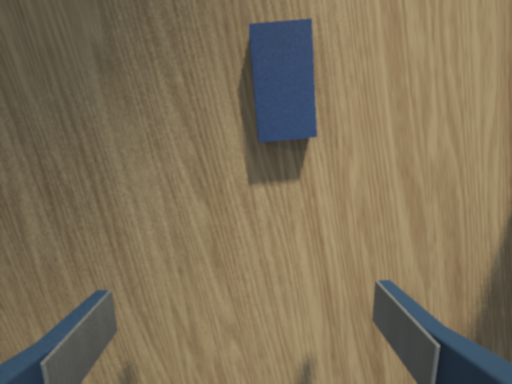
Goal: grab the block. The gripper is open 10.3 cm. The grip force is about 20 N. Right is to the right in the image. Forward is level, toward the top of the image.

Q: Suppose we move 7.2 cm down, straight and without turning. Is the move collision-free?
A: No

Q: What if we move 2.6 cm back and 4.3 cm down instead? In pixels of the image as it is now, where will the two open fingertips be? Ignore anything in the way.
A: [157, 302] and [333, 295]

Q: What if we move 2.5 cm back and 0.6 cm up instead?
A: [114, 377] and [374, 365]
